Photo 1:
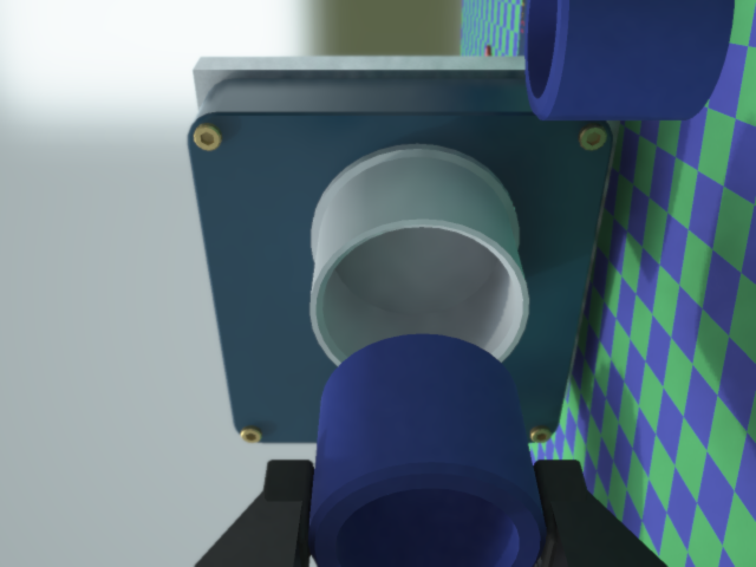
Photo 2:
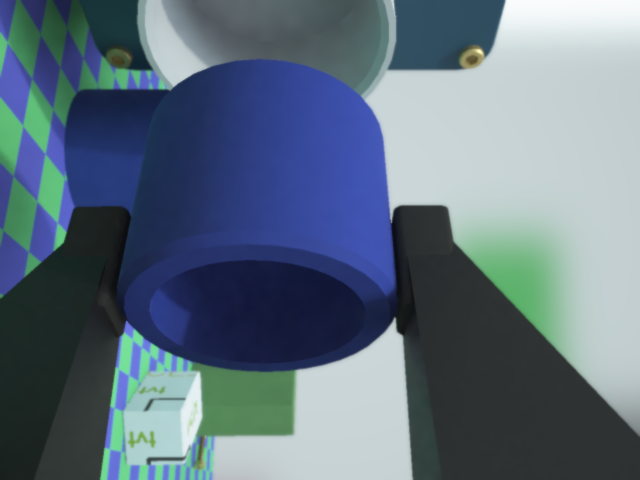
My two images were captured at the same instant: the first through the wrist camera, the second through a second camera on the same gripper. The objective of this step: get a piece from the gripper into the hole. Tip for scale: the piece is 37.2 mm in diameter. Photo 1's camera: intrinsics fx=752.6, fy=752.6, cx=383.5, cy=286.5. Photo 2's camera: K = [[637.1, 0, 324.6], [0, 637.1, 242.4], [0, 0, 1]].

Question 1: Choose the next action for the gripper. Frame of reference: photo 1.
It's lined up and straight, so guide it straight in.

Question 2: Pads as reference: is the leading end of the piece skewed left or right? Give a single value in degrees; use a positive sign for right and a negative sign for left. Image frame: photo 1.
0
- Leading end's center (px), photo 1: (419,410)
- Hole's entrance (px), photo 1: (419,313)
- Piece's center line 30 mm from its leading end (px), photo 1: (427,548)
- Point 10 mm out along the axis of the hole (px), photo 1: (421,343)
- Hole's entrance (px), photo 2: (268,41)
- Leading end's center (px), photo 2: (267,152)
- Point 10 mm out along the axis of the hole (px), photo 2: (266,77)
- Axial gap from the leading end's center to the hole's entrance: 28.9 mm
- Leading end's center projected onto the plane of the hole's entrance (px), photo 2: (273,38)
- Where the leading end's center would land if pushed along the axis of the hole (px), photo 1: (414,316)

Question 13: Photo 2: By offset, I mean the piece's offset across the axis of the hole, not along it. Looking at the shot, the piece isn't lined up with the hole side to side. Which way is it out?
Right

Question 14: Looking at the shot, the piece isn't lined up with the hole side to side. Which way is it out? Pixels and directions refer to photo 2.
Right
